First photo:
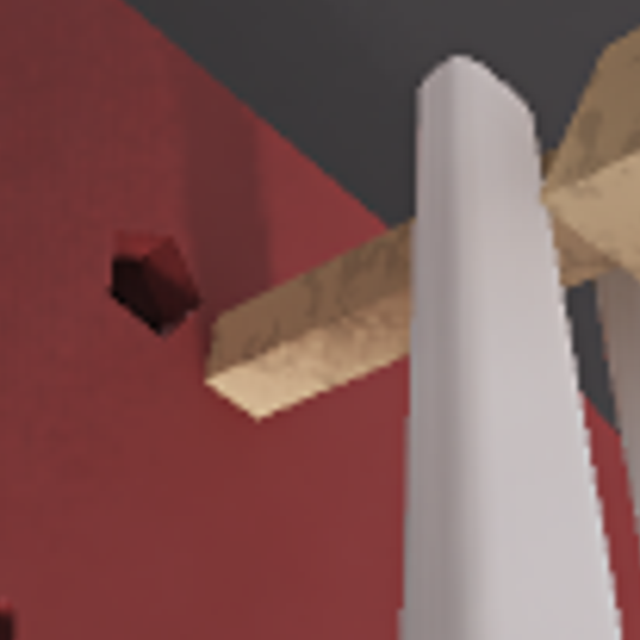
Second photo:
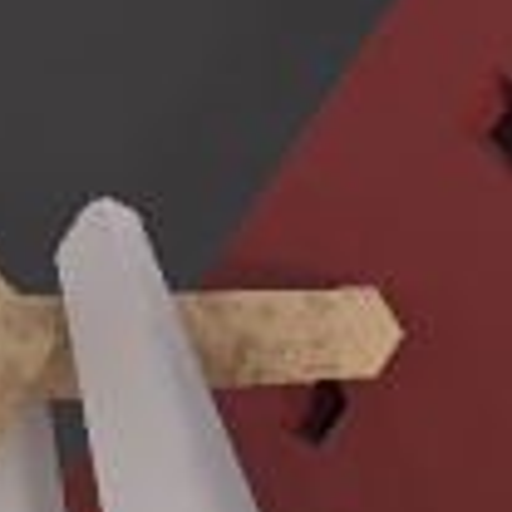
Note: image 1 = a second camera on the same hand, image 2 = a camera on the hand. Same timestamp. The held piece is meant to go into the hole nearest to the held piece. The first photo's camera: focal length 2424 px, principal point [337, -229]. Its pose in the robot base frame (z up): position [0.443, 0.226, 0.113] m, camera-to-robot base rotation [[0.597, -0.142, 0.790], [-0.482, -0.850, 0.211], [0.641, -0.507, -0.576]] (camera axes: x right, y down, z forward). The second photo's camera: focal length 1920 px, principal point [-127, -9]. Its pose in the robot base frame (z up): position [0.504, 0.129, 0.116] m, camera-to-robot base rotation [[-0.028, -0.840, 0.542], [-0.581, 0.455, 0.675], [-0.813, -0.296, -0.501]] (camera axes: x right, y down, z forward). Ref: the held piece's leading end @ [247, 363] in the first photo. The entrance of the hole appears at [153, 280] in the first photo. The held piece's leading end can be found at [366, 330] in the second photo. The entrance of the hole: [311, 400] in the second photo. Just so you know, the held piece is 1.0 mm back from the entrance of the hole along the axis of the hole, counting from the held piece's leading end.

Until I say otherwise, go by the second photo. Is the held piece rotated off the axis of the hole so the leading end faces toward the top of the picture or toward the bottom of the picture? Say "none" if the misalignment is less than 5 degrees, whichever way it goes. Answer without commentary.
Up
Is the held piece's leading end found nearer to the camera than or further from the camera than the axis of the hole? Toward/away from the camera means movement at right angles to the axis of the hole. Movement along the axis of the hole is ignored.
Nearer
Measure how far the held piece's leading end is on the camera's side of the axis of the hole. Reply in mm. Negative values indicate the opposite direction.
+5.2
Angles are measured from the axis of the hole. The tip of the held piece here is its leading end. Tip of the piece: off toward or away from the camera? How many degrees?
Away, 11°
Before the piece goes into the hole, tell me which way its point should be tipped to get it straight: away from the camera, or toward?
Toward
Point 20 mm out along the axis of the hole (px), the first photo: [335, 162]
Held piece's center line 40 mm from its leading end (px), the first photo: [566, 216]
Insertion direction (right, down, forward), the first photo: [-0.64, 0.51, 0.58]
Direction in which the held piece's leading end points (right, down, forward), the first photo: [-0.49, 0.40, 0.78]
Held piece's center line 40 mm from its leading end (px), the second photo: [52, 345]
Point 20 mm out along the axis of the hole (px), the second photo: [144, 354]
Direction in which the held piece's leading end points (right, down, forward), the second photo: [0.74, 0.09, 0.66]
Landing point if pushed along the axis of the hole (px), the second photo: [374, 333]
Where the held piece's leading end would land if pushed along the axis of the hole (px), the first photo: [238, 368]
